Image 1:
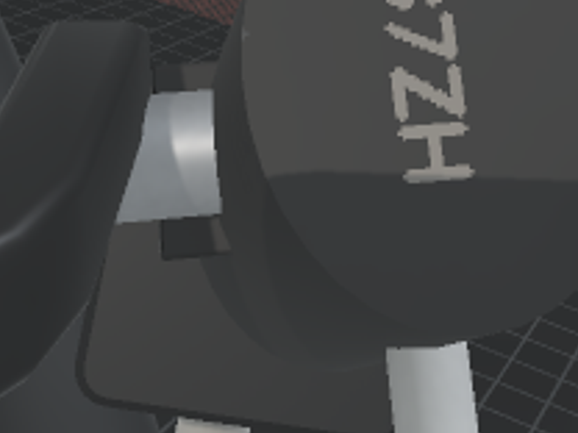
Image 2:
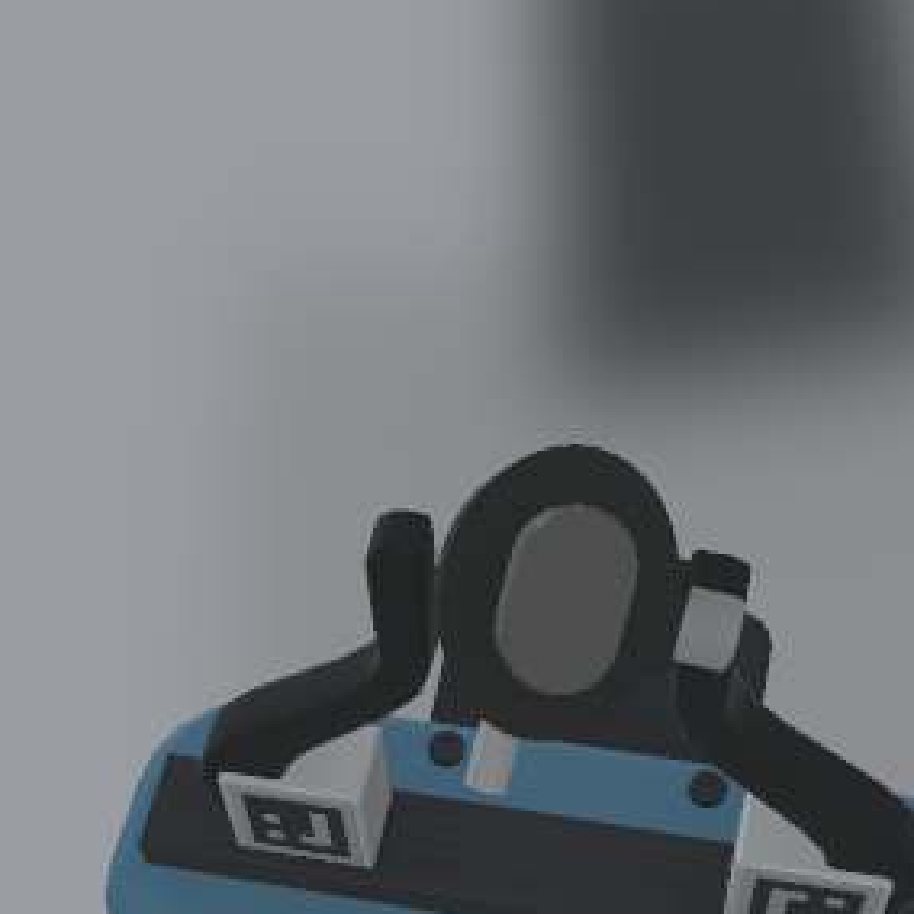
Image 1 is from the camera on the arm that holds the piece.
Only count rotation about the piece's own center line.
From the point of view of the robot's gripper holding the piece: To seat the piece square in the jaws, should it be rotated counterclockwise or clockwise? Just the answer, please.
clockwise
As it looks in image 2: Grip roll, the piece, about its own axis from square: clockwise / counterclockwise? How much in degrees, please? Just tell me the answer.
clockwise, 7°
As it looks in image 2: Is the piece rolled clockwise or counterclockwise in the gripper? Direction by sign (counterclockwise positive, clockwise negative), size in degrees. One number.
-7
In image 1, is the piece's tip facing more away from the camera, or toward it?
away
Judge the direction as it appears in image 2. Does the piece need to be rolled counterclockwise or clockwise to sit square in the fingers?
counterclockwise
